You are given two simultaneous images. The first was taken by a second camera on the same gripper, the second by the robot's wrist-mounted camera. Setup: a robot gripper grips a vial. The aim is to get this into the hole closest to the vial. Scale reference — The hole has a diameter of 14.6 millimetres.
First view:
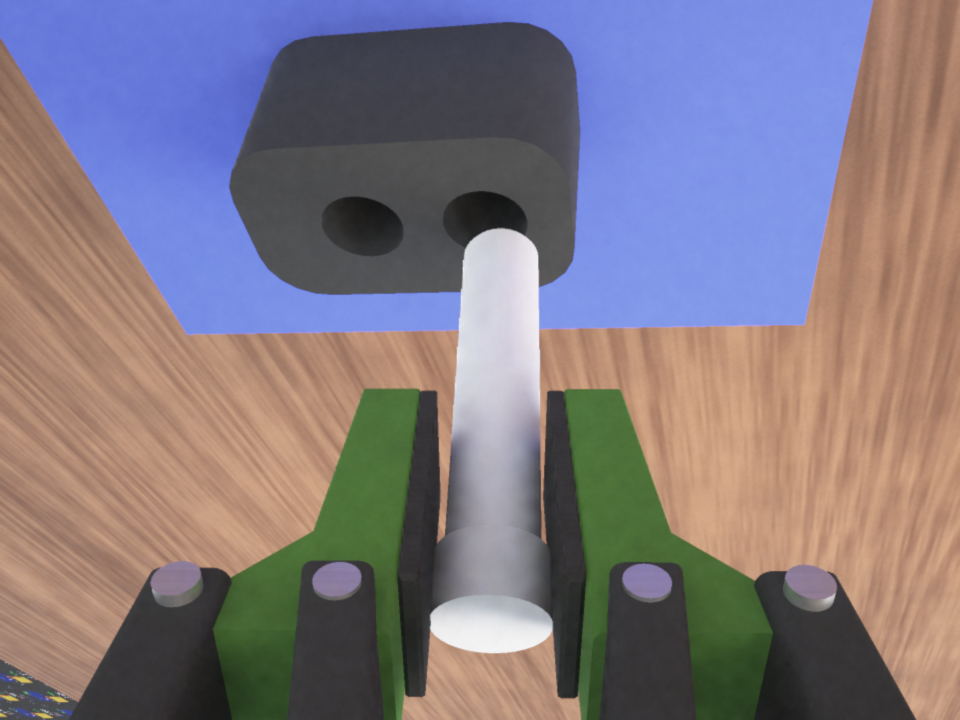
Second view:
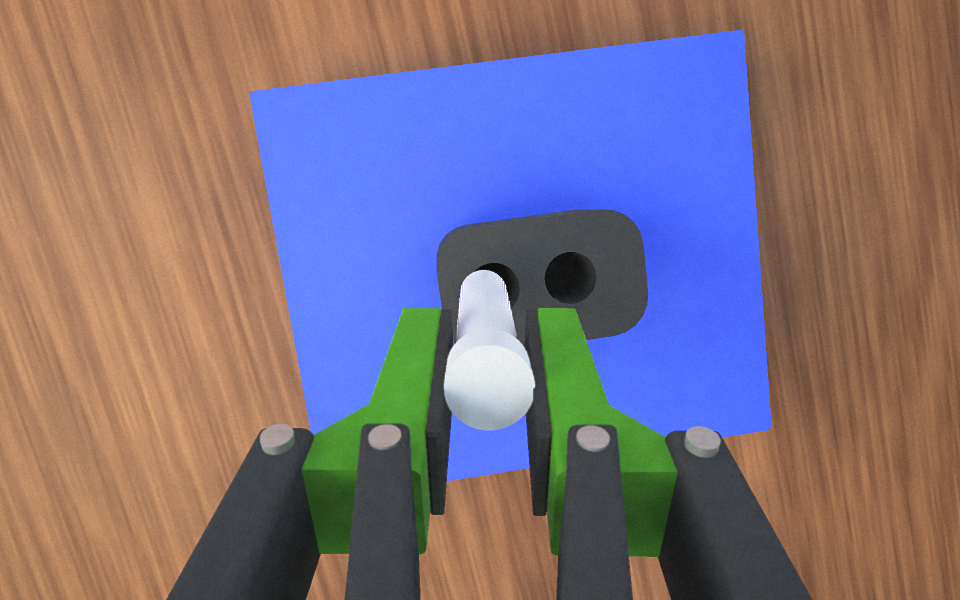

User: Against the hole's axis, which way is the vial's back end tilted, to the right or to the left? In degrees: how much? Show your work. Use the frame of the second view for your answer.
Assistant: Tip at (483, 291)
50 mm back along its center line: (487, 354)
If it were straight, that would be at (504, 327)
The difference has a component of 16.8 px to the left
At about 5.37 px/mm, that's 16.8 / 5.37 = 3.1 mm
Its back end leans asin(3.1 / 50) = 4° that way, so its tip points to the right
Answer: 4° left

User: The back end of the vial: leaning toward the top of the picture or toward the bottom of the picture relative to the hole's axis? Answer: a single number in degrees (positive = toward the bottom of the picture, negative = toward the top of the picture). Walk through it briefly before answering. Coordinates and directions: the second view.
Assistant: Tip at (483, 291)
50 mm back along its center line: (487, 354)
If it were straight, that would be at (504, 327)
The difference has a component of 27.4 px toward the bottom of the picture
At about 5.28 px/mm, that's 27.4 / 5.28 = 5.2 mm
Its back end leans asin(5.2 / 50) = 6° that way, so its tip points toward the top of the picture
Answer: 6

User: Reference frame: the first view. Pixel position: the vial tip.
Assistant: (501, 254)

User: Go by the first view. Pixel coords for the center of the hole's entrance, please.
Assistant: (485, 223)

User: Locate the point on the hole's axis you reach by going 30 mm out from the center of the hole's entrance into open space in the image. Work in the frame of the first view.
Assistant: (466, 364)

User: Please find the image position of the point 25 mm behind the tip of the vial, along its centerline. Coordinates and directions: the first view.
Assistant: (497, 366)

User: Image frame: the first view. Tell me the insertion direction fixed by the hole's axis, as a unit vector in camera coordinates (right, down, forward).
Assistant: [0.10, -0.80, 0.59]

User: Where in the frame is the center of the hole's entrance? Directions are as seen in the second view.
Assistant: (493, 289)

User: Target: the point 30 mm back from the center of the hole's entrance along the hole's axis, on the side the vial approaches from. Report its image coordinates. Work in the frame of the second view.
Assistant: (505, 305)

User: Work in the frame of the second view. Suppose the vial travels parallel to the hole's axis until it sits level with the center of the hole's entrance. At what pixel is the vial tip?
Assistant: (481, 288)

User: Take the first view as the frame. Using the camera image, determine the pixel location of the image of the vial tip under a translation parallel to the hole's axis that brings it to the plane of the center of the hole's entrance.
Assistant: (504, 224)

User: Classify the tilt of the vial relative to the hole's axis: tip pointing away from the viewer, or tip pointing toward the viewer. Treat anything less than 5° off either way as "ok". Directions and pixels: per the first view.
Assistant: away

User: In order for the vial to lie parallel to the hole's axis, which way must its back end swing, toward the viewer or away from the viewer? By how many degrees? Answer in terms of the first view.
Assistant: 6° away
